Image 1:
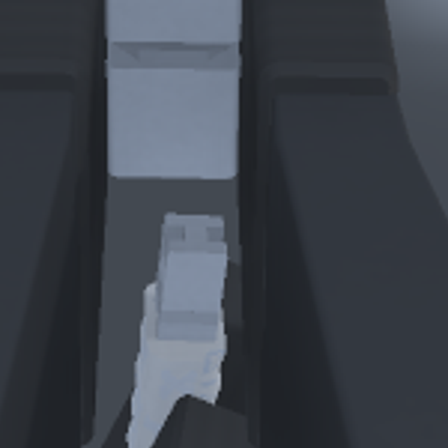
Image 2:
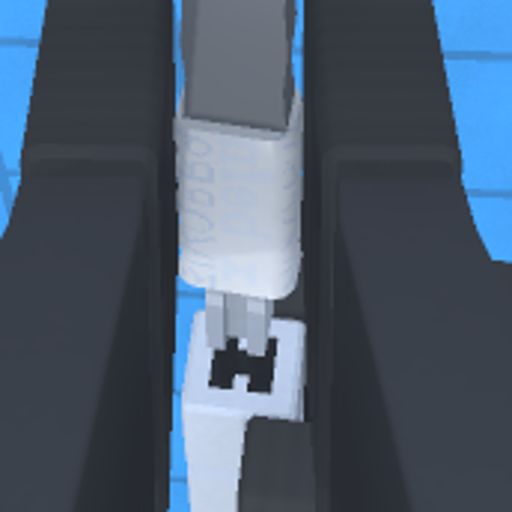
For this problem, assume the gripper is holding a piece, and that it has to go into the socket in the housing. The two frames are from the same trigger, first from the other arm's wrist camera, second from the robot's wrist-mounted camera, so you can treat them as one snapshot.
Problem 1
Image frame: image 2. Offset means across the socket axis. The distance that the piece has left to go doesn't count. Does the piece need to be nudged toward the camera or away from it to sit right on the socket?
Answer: Away from it
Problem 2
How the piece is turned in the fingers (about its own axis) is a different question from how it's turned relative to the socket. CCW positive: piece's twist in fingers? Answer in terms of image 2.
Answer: -11°
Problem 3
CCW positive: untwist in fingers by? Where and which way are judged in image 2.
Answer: +11°
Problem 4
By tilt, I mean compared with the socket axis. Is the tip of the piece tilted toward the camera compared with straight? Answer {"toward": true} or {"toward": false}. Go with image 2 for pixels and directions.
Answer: {"toward": true}
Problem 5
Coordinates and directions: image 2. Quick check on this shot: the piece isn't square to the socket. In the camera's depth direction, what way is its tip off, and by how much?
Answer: Toward the camera, 5°
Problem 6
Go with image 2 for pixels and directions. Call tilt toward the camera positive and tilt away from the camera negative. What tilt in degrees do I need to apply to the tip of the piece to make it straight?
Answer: -5°
